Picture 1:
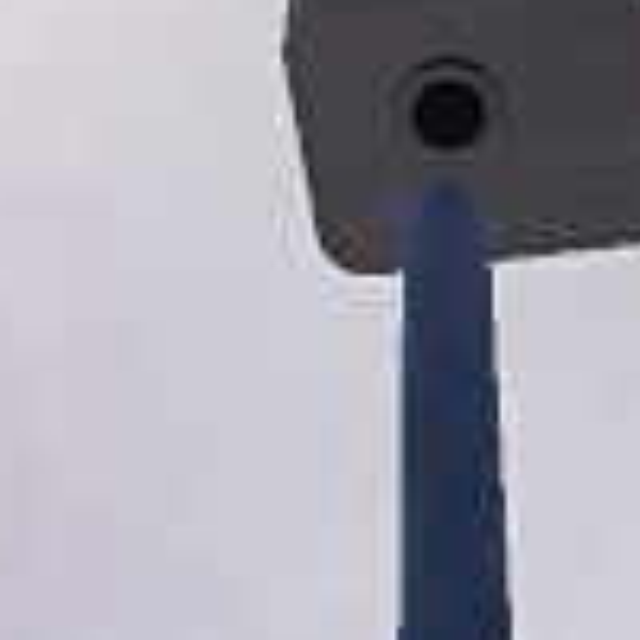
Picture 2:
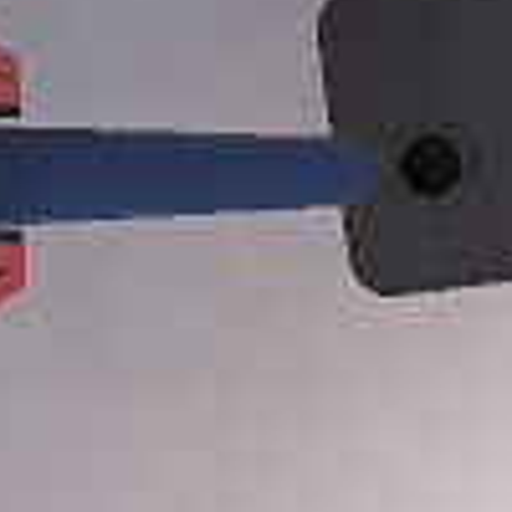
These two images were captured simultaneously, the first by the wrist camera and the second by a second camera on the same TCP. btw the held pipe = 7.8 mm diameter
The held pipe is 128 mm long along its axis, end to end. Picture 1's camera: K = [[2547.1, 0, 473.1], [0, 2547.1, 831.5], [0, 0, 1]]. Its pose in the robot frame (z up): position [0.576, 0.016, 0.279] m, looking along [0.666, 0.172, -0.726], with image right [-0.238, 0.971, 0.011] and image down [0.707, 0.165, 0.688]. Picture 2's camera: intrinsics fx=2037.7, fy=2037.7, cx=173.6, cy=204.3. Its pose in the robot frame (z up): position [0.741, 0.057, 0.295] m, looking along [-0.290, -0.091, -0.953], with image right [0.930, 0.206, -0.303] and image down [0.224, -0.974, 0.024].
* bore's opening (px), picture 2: (430, 165)
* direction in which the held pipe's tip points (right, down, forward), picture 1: [-0.02, -0.59, 0.81]
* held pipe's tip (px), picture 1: (445, 218)
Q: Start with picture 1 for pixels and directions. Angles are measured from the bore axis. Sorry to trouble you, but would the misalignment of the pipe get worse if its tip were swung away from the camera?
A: Yes
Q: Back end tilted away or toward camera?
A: toward
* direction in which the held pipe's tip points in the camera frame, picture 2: [0.42, -0.02, 0.91]
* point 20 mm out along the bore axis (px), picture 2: (399, 166)
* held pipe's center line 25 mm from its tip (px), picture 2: (254, 172)
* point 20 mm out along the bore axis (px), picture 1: (450, 217)
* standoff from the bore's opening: 29 mm
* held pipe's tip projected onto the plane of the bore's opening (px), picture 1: (444, 69)
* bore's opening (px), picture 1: (449, 115)
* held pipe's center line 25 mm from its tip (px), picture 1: (448, 337)
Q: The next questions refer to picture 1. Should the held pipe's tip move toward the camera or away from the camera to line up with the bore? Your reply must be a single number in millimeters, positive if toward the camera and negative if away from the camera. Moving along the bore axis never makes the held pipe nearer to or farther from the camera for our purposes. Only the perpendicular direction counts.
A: -5
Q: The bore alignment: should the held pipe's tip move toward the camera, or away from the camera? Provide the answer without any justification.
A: away
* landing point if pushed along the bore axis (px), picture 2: (392, 169)
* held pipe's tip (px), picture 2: (340, 171)
